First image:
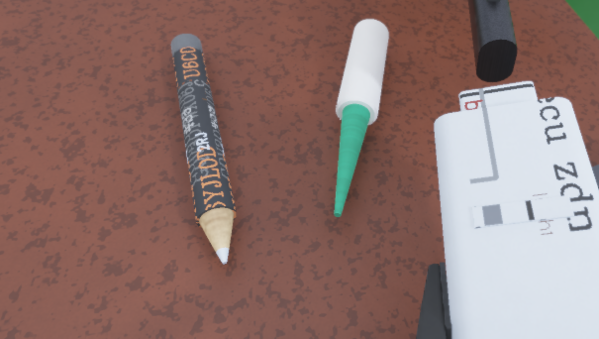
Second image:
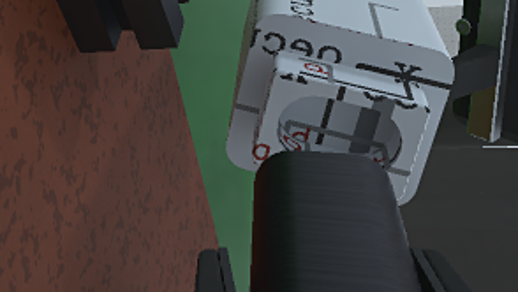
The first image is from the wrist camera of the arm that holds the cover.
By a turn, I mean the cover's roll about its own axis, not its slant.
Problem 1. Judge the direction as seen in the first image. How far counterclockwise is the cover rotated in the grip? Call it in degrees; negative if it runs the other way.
11
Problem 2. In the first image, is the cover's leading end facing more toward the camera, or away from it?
Away
